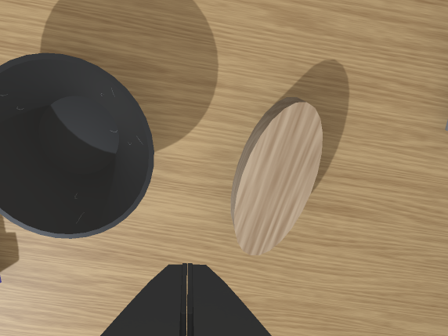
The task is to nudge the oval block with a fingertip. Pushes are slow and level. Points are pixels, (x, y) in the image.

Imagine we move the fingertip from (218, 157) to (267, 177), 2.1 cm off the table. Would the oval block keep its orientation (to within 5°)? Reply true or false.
true
